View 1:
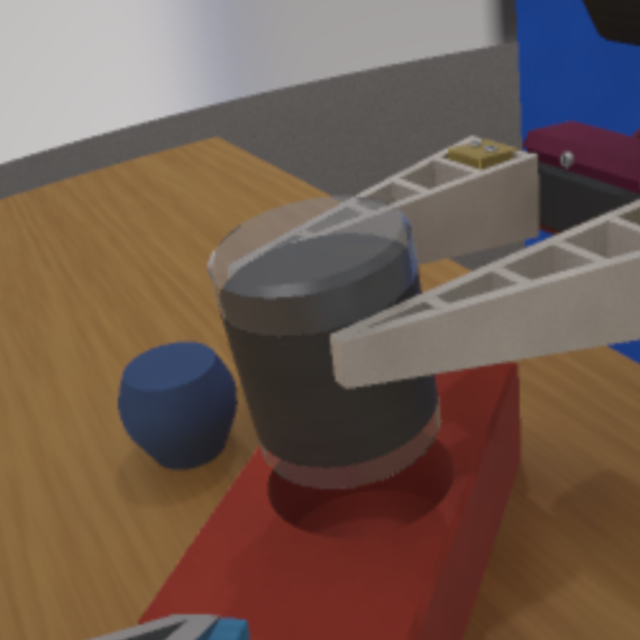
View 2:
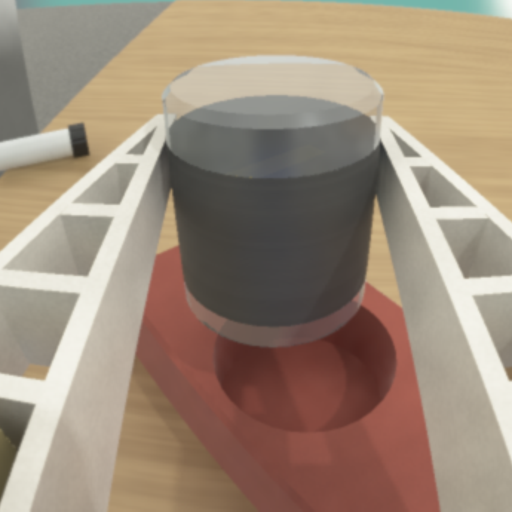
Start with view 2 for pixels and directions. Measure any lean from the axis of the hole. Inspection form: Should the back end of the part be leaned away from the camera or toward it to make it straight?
The back end should be leaned 5° toward the camera.

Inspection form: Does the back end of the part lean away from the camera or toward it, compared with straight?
The back end leans 5° away from the camera.

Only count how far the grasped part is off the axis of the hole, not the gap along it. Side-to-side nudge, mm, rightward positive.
10.3 mm

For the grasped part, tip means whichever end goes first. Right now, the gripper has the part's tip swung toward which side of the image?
Right

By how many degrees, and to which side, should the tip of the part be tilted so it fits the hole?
2° to the left

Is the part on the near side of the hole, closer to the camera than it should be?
No

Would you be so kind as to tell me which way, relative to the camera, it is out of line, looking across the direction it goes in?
Away from the camera
